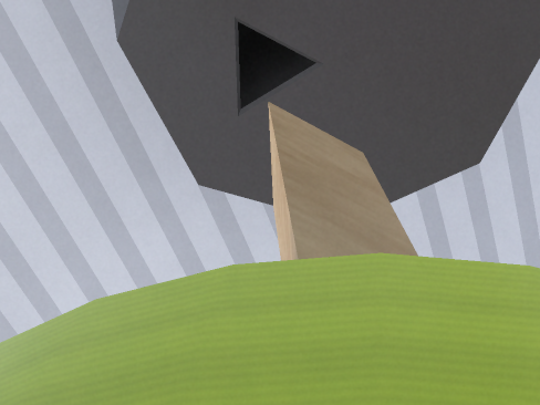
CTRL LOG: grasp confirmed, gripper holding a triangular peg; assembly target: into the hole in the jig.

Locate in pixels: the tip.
(301, 154)
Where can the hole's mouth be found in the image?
(266, 66)
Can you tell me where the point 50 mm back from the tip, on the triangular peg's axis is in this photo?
(326, 242)
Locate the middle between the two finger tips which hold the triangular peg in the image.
(380, 333)
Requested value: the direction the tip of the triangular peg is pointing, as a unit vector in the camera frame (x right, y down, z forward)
[-0.13, -0.43, 0.89]
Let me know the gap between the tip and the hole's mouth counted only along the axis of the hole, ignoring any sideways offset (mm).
46 mm
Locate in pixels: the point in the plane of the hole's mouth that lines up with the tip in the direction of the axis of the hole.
(261, 57)
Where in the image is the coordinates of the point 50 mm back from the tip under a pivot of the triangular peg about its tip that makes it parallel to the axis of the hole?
(368, 315)
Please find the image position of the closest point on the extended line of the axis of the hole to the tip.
(306, 165)
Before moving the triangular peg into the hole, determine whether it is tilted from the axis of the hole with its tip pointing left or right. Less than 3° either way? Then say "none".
none
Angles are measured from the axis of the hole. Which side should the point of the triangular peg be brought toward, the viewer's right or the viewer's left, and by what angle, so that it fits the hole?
The viewer's left, 2°
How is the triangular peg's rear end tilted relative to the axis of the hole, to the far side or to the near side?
Near side
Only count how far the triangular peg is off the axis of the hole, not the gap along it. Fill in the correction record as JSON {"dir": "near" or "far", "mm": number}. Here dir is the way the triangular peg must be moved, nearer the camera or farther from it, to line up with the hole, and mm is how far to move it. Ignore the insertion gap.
{"dir": "far", "mm": 2}
